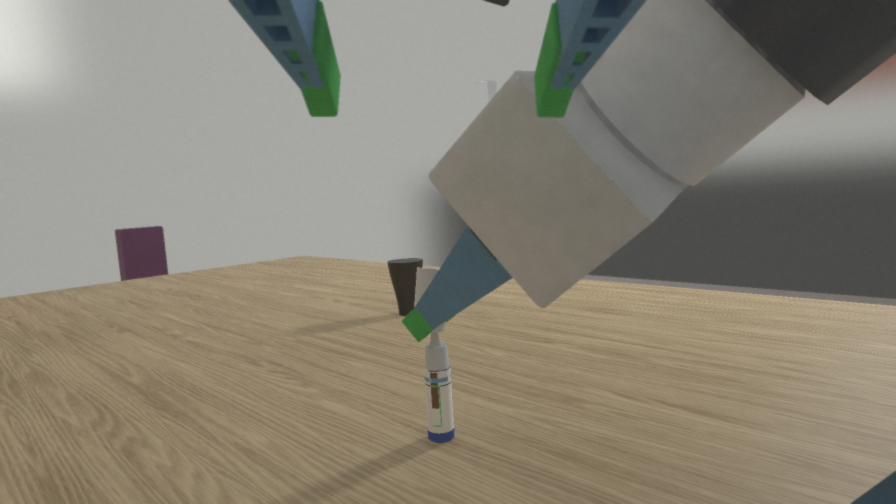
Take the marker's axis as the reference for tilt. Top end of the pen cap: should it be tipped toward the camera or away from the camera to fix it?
toward
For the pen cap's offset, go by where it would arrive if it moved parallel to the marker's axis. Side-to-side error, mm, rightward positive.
-3 mm
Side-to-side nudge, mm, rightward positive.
3 mm
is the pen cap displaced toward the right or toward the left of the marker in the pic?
toward the left
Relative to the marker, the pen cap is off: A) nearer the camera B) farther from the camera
A
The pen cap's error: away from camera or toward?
Toward the camera.
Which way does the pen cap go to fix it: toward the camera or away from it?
Away from the camera, 4 mm.
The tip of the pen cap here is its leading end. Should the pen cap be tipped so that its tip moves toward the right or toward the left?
Its tip should move toward the right.
